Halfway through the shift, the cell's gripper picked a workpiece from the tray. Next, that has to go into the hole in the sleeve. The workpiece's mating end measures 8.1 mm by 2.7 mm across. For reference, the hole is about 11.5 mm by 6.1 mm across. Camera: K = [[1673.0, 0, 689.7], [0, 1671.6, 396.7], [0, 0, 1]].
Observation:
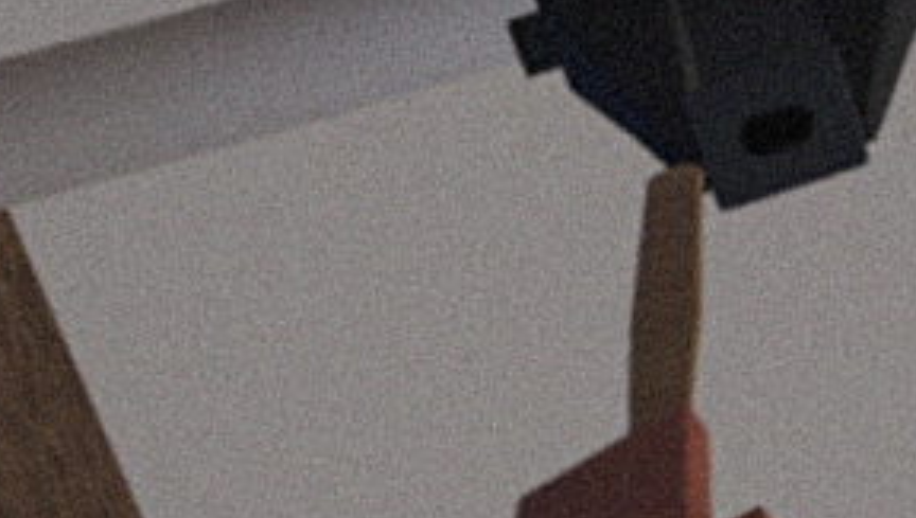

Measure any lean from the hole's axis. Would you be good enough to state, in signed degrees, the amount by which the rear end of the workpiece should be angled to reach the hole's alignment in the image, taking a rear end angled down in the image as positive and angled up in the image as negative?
-15°

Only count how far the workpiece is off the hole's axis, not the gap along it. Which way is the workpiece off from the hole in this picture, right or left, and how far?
Left, 14.2 mm

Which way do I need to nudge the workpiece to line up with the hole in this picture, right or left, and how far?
Right, 14.2 mm

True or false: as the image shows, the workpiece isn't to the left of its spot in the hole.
False

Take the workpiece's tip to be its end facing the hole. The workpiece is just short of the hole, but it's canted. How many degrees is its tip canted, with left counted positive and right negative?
+3°

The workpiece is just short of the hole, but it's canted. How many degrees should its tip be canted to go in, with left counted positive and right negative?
-3°

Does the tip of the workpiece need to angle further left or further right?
Further right

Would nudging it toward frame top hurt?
No

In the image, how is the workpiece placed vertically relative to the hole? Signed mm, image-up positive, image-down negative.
-6.3 mm
